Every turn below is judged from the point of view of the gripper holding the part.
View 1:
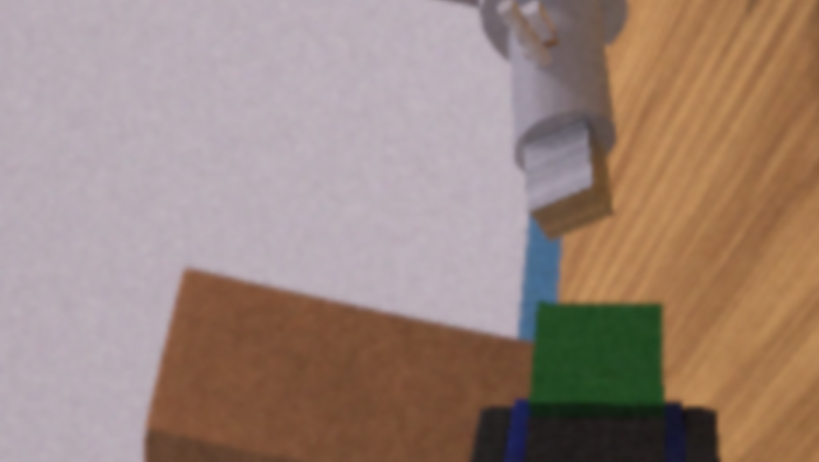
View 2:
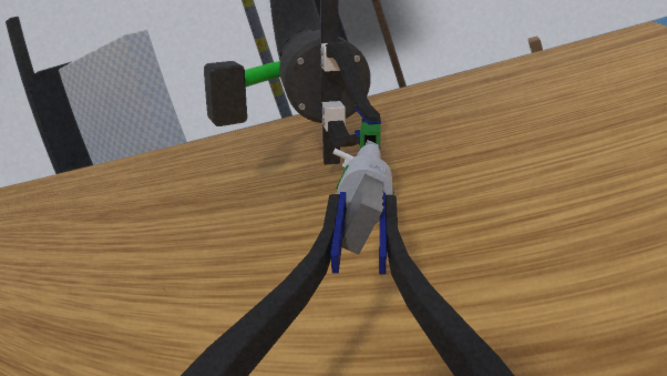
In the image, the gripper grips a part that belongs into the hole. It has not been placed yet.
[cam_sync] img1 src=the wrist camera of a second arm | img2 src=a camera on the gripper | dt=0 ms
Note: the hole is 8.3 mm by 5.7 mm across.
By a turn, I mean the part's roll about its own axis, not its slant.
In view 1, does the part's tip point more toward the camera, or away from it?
toward
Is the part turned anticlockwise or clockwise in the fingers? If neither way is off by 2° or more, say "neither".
clockwise
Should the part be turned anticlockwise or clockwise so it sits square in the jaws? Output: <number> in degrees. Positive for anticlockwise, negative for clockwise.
25
